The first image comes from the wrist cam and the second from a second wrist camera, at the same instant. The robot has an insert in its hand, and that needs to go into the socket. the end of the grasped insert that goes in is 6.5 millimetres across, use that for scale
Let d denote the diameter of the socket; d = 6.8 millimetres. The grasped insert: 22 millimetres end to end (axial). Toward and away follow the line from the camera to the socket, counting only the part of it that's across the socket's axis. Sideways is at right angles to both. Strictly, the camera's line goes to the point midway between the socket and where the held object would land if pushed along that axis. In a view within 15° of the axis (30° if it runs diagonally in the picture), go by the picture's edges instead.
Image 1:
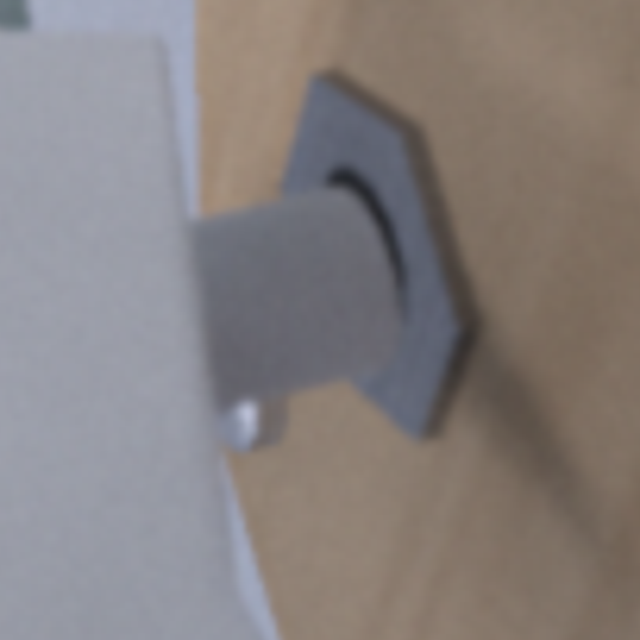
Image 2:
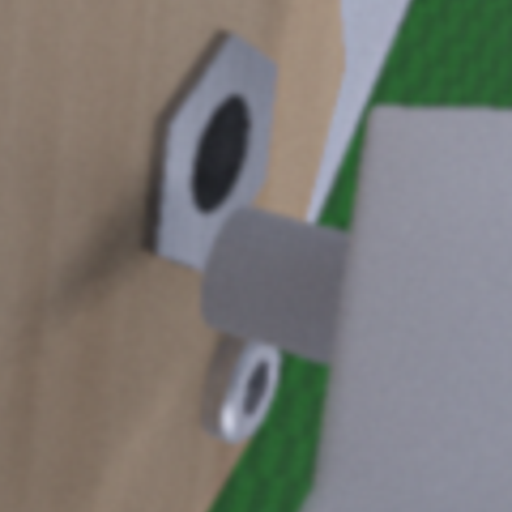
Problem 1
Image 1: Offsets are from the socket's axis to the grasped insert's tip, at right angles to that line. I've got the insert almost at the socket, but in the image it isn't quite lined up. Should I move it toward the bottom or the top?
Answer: top
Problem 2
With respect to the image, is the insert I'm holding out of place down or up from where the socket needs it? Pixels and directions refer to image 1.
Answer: down
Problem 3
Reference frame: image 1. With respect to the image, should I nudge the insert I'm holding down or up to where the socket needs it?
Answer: up
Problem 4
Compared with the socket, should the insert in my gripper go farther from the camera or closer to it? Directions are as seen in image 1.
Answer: It should go farther from the camera.
